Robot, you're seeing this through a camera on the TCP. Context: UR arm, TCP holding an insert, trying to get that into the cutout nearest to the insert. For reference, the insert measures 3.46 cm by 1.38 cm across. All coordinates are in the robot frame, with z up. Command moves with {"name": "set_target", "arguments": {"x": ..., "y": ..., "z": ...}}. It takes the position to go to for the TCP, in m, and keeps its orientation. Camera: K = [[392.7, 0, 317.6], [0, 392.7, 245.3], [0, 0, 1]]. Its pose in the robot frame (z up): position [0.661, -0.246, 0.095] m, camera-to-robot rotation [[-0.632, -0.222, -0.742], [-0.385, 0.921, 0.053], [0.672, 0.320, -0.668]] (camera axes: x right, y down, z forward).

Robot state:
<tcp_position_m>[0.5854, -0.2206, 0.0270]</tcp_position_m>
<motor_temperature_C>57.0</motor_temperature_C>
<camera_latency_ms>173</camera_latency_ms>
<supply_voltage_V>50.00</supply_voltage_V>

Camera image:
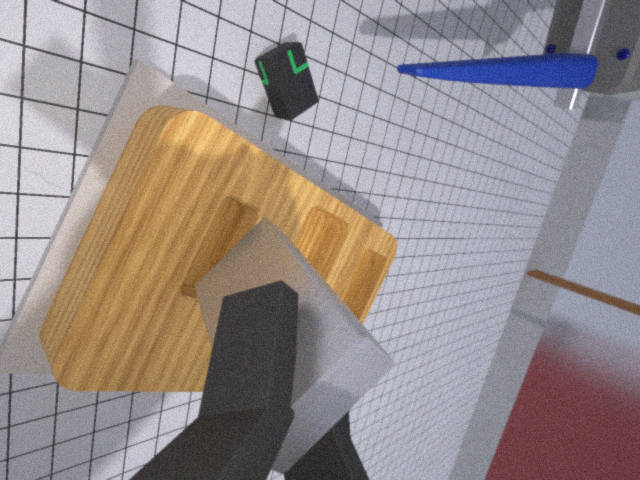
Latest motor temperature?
57.0 C
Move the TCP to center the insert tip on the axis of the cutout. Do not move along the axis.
{"name": "set_target", "arguments": {"x": 0.5863, "y": -0.2202, "z": 0.0270}}
